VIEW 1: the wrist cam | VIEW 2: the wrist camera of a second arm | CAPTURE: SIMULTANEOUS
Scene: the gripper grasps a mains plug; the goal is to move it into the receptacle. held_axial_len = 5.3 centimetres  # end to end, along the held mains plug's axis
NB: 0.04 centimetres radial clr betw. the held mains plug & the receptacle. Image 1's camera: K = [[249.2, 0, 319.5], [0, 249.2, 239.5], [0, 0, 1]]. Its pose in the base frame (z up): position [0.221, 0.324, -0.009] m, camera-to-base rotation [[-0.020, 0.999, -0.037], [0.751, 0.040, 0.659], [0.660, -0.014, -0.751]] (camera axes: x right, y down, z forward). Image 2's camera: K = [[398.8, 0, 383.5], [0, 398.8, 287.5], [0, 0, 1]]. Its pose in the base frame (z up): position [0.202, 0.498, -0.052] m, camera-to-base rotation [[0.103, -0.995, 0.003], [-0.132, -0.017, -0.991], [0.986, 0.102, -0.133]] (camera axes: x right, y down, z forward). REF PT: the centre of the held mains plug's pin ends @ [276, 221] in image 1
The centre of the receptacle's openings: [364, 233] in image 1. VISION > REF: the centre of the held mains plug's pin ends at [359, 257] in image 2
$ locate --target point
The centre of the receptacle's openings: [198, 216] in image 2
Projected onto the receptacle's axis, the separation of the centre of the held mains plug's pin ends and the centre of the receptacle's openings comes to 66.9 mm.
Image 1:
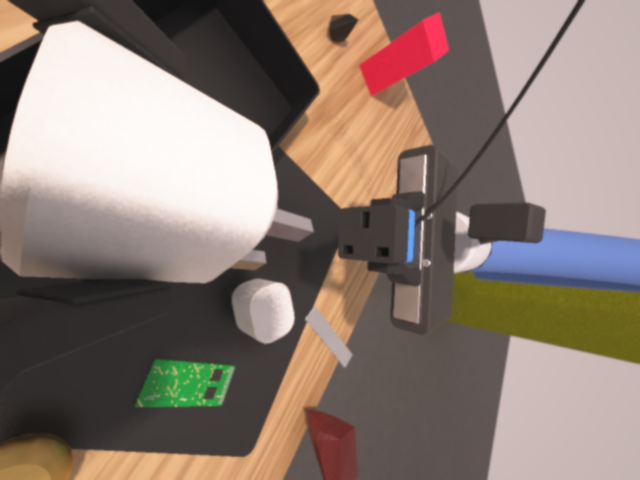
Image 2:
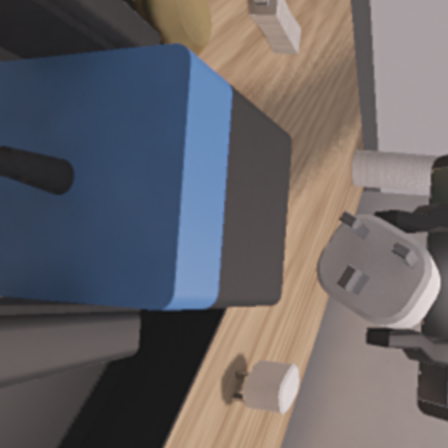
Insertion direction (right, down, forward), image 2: [-0.24, -0.03, -0.97]
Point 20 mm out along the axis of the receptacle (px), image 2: [259, 234]
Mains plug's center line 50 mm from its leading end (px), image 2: [389, 281]

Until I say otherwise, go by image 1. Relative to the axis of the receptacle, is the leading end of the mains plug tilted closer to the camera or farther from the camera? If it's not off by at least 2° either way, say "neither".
neither
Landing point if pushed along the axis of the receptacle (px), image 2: [242, 218]

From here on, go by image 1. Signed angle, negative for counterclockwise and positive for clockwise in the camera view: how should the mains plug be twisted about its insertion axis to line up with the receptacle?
28°
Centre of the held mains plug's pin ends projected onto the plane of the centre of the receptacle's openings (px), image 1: [379, 233]

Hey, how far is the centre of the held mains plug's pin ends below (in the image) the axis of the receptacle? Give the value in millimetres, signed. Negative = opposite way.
-0.9

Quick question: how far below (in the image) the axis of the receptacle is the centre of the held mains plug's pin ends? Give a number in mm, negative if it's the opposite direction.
-0.9

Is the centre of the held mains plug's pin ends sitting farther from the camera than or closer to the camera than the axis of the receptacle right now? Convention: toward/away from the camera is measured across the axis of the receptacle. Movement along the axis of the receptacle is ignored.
Closer

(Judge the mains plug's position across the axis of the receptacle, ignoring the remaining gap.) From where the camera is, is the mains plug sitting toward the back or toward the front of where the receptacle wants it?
front

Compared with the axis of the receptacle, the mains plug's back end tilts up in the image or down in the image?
Up

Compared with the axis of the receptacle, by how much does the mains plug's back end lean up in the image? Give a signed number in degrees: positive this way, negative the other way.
7
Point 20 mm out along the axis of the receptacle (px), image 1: [342, 231]
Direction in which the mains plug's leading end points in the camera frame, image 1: [0.67, 0.16, 0.72]
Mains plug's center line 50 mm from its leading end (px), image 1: [54, 160]
